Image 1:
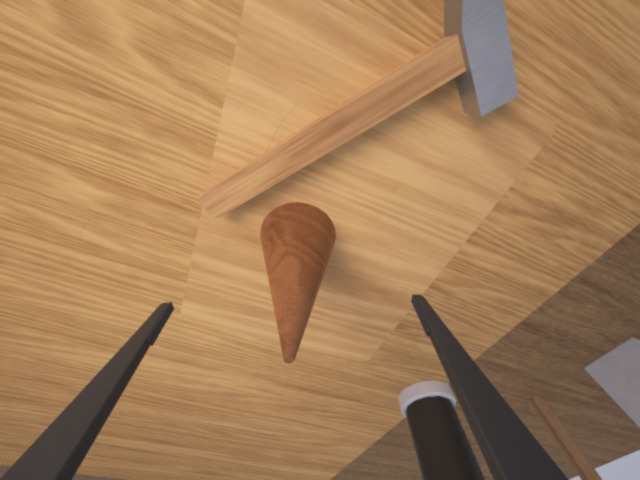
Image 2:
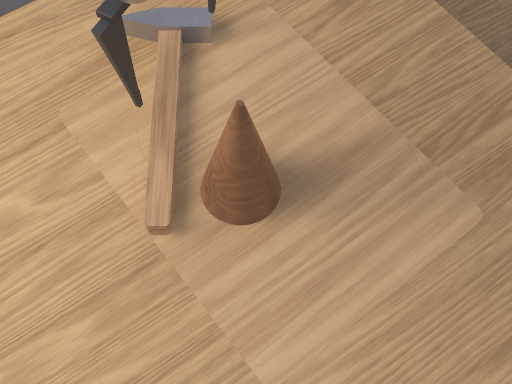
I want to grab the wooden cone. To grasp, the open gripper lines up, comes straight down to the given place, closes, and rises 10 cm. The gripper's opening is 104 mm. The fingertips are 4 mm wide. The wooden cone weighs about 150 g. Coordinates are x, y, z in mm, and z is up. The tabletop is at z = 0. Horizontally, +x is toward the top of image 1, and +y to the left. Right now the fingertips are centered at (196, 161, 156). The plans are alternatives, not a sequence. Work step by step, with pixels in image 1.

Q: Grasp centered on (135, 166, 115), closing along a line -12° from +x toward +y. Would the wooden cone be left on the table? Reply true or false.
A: Open fingertips: (284, 367) and (307, 262)
Their height above the table: 115 mm
Way in: clear.
The fingers overlap it by 28 mm from their tips.
Width at the pads: 20 mm
Once gripped, the pads press on it about 15° from head-on.
Weight: about 150 g
Center of mass: (296, 258), 2 mm horizontally from the middle of where it's gripped
The pads can hold that.
Answer: false

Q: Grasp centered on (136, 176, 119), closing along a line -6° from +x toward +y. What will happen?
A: Open fingertips: (276, 372) and (280, 264)
Their height above the table: 119 mm
Way in: clear.
The fingers overlap it by 10 mm from their tips.
They meet a corner or a slope.
That's too steep for friction to hold.
Answer: It slips out as the fingers close.

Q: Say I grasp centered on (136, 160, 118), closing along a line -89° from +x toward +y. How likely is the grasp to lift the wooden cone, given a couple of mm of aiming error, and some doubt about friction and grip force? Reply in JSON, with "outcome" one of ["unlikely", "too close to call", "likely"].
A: Open fingertips: (224, 328) and (378, 323)
Their height above the table: 118 mm
Way in: clear.
The fingers overlap it by 25 mm from their tips.
Width at the pads: 19 mm
Once gripped, the pads press on it about 15° from head-on.
Weight: about 150 g
Center of mass: (296, 258), 1 mm horizontally from the middle of where it's gripped
The pads can hold that.
Answer: {"outcome": "likely"}

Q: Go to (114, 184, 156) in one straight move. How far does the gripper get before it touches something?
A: Path of the gripper's tip: (293, 301) to (262, 402)
Height above the table: 156 mm to 156 mm
Nothing is in the way.
Answer: All the way

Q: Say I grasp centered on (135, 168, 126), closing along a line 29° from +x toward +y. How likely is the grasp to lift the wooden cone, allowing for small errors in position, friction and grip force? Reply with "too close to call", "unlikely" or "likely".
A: Open fingertips: (240, 283) and (326, 375)
Their height above the table: 126 mm
Way in: clear.
The fingers overlap it by 17 mm from their tips.
Width at the pads: 14 mm
Once gripped, the pads press on it about 15° from head-on.
Weight: about 150 g
Center of mass: (296, 258), 1 mm horizontally from the middle of where it's gripped
The pads can hold that.
Answer: likely

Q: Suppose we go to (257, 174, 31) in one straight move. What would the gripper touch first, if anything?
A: Path of the gripper's tip: (293, 301) to (280, 113)
Height above the table: 156 mm to 31 mm
Nothing is in the way.
Answer: Nothing
